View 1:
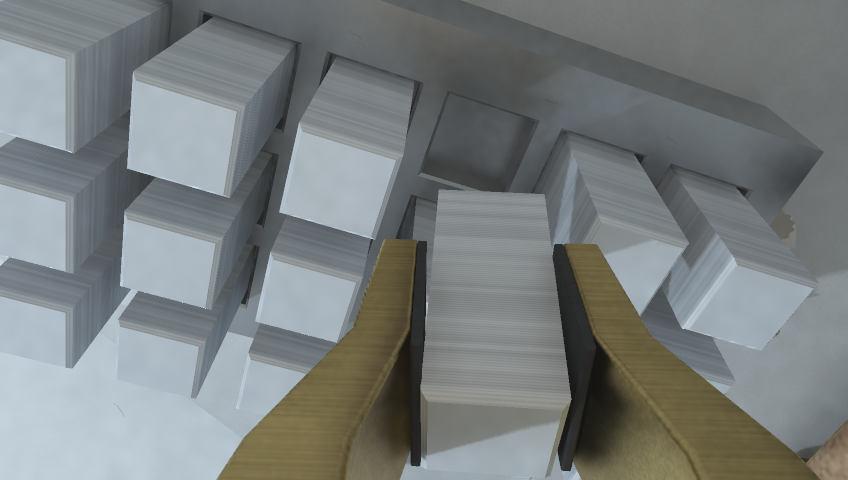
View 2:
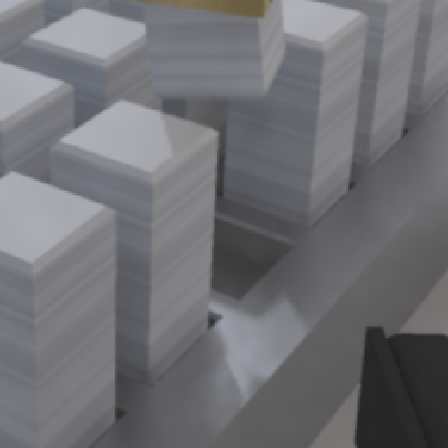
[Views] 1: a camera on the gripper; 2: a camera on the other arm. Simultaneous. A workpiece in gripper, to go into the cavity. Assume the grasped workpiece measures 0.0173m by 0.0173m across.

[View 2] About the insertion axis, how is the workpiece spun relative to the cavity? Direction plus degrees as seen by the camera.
CCW 17.2°
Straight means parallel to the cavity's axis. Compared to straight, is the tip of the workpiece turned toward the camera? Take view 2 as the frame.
Yes
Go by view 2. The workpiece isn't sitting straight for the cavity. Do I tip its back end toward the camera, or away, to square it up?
Toward
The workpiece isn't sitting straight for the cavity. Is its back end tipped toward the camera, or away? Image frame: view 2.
Away
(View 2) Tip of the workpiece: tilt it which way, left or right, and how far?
7.9° to the left
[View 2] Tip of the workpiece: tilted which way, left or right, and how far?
7.9° to the right
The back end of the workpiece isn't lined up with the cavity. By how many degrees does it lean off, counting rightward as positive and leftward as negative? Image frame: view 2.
-7.9°
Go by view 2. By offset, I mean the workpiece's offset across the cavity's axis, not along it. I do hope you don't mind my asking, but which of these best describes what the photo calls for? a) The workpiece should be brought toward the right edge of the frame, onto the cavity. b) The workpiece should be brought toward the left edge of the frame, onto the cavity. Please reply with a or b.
a
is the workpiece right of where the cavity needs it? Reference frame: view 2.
no
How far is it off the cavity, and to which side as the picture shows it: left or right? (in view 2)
0.7 mm to the left
